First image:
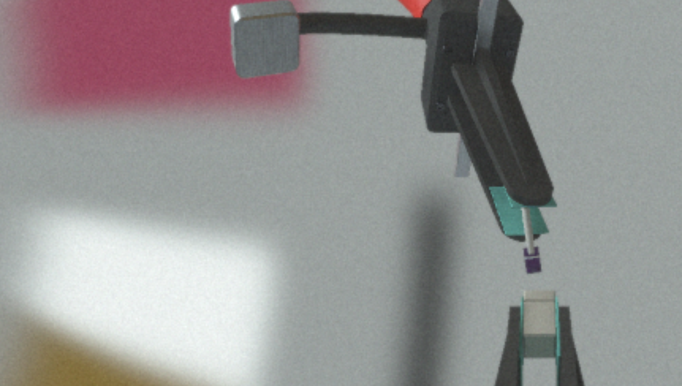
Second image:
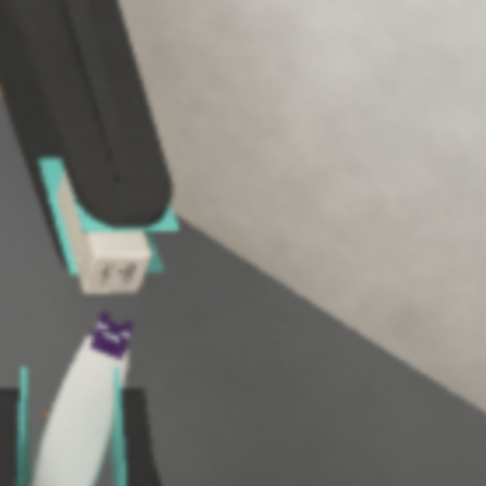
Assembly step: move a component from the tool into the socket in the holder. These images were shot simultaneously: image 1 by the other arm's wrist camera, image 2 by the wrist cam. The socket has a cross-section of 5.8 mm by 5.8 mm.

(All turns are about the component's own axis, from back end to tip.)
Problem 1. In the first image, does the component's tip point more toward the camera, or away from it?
Toward
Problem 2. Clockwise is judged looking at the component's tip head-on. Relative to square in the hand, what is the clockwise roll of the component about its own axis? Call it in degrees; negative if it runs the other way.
-17
